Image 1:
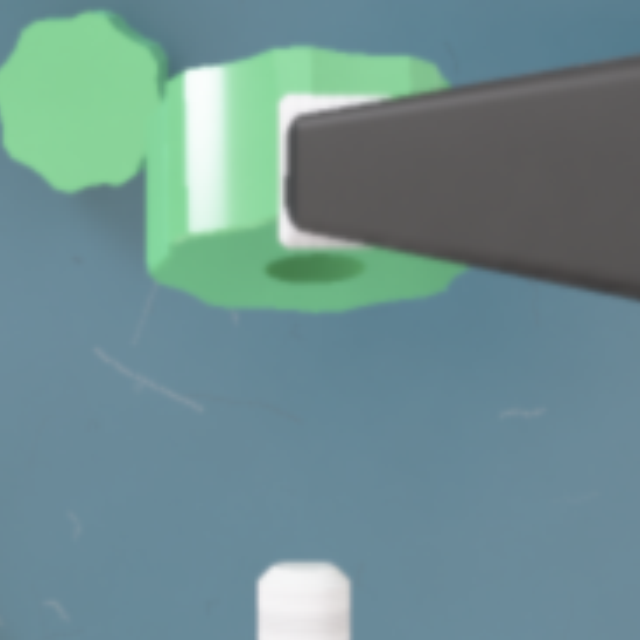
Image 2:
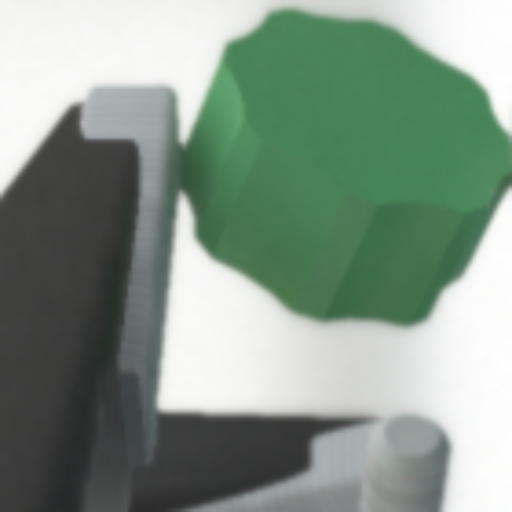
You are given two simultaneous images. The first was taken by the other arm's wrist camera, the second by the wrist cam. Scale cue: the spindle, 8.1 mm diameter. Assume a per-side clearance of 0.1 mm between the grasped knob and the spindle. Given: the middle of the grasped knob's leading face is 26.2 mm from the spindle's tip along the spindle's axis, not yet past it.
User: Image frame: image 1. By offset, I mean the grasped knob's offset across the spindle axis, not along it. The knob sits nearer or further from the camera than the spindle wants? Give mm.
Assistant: Nearer, 10.9 mm.
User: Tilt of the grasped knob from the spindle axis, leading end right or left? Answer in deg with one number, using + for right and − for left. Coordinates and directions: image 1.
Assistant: 2
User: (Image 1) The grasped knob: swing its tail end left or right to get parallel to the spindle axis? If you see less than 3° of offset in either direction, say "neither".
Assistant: neither
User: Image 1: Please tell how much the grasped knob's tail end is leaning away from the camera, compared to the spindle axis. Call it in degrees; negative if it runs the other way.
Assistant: 16
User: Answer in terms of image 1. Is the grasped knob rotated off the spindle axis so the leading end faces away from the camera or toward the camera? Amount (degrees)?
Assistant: 16° toward
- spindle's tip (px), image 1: (304, 566)
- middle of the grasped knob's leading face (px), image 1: (315, 269)
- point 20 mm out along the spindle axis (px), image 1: (304, 341)
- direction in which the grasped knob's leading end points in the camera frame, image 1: [0.03, 0.99, -0.15]
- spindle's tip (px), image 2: (412, 434)
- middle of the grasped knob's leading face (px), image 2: (319, 220)
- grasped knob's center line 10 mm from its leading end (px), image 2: (360, 133)
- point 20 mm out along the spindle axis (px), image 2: (434, 274)
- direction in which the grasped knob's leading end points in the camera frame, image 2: [-0.36, 0.83, 0.43]
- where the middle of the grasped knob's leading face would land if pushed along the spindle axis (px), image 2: (298, 435)
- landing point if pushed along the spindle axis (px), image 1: (314, 586)
